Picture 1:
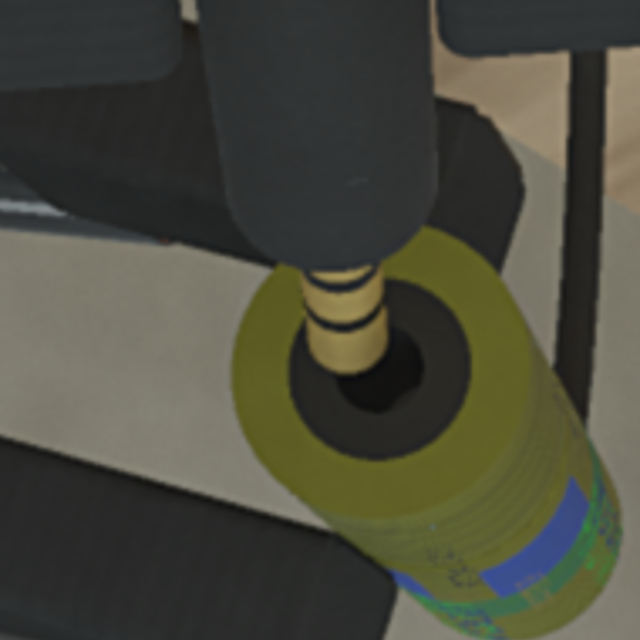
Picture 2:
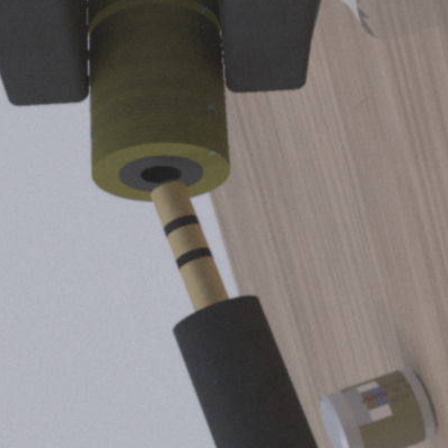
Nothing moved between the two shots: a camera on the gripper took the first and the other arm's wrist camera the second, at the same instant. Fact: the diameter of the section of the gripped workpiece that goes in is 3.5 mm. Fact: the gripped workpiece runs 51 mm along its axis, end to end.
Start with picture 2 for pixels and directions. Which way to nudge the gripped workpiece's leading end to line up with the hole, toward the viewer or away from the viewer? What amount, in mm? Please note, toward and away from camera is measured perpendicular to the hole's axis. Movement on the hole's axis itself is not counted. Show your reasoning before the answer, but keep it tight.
Picture 2: tip at (165, 185), hole at (161, 174)
Picture 1: tip at (348, 343), hole at (379, 369)
Let g be the gap along the axis, d the offset away from picture 2's camera, and s the offset to the right in picture 2
s ≈ 0.4 mm
In picture 2 it looks 1.1 mm out along the axis: 0.91 g + 0.42 d = 1.1
In picture 1 it looks 1.8 mm out along the axis: 0.27 g - 0.81 d + 0.52 s = 1.8
Solving: g = 1.8 mm, d = -1.4 mm
Answer: 1.4 mm away
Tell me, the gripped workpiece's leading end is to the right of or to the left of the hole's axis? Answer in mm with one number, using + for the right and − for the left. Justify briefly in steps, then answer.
Tip at (165, 185), hole at (161, 174)
Gap along the axis ≈ 1.8 mm
Pushed straight in, it lands at (165, 168)
Its miss has a component of 4.2 px to the right
Scale that way ≈ 10.13 px/mm
Offset = 4.2 / 10.13 = 0.4 mm
Answer: 0.4
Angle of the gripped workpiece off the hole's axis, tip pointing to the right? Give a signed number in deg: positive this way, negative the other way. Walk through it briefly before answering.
Tip at (165, 185)
20 mm back along its center line: (238, 373)
If it were straight, that would be at (175, 385)
The difference has a component of 64.2 px to the right
At about 10.86 px/mm, that's 64.2 / 10.86 = 5.9 mm
Its back end leans asin(5.9 / 20) = 17° that way, so its tip points to the left
Answer: -17
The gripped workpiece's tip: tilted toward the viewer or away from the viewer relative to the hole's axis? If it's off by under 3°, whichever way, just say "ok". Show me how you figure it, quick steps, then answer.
If it were straight, the gripped workpiece would be seen about 66° from end-on
It's seen about 68° from end-on
Its back end leans 68 - 66 = 2° away from the viewer, so its tip points toward the viewer
Answer: ok
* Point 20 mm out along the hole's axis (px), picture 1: (293, 262)
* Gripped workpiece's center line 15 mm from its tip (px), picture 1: (330, 167)
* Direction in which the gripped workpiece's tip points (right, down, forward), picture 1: [0.02, 0.39, 0.92]
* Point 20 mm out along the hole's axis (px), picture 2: (170, 369)
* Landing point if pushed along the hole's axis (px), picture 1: (355, 352)
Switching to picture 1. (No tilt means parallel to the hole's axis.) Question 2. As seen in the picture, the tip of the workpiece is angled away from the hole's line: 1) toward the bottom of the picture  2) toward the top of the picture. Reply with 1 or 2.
1
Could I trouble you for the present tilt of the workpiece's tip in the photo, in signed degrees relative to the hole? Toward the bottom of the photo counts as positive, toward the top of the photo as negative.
+16°
